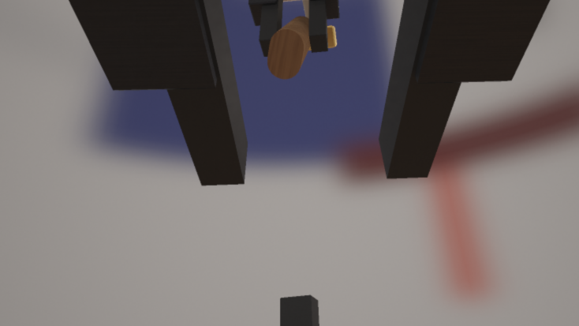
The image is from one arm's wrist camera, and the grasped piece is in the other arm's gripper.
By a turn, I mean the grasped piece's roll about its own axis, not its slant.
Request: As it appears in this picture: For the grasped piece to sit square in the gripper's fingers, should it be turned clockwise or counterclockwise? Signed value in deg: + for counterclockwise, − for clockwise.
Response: 17
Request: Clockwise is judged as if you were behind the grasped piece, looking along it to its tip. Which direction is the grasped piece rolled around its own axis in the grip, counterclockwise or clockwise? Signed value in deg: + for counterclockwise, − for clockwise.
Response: 17
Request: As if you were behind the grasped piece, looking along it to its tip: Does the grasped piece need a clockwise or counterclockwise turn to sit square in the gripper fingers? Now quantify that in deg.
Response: Clockwise, 17°
